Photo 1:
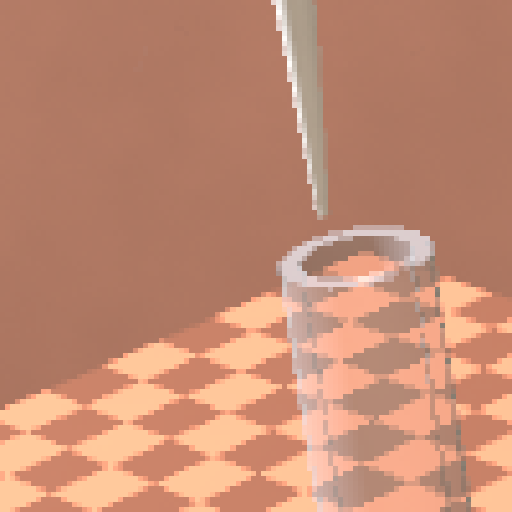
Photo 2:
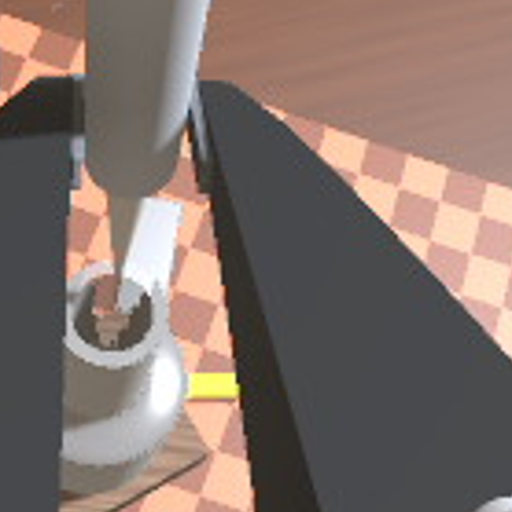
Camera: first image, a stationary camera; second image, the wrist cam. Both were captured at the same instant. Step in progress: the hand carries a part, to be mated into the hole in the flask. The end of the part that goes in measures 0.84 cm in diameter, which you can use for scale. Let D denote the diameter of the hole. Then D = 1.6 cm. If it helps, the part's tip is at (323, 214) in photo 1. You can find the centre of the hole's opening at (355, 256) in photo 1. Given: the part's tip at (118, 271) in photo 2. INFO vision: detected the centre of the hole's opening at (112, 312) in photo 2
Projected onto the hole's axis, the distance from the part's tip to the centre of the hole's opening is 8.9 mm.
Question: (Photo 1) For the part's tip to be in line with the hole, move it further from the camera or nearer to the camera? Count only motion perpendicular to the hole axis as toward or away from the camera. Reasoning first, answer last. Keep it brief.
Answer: Photo 1: bottom at (323, 214), hole at (355, 256)
Photo 2: bottom at (118, 271), hole at (112, 312)
Let g be the gap along the axis, d the offset away from photo 1's camera, and s the offset to the right in photo 1
s ≈ -3.7 mm
In photo 1 it looks 6.7 mm out along the axis: 0.93 g + 0.37 d = 6.7
In photo 2 it looks 8.0 mm out along the axis: 0.28 g - 0.68 d - 0.68 s = 8.0
Solving: g = 8.9 mm, d = -4.4 mm
So: further
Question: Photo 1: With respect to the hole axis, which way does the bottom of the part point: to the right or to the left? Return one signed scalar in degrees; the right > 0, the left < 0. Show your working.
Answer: Bottom at (323, 214)
20 mm back along its center line: (305, 82)
If it were straight, that would be at (302, 82)
The difference has a component of 3.3 px to the right
At about 7.21 px/mm, that's 3.3 / 7.21 = 0.5 mm
Its top leans asin(0.5 / 20) = 1° that way, so its bottom points to the left
So: -1
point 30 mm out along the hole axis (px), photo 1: (325, 60)
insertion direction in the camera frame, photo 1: [0.11, 0.94, 0.32]
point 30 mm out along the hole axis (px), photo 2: (122, 265)
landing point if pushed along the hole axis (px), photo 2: (115, 285)
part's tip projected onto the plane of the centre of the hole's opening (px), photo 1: (332, 272)
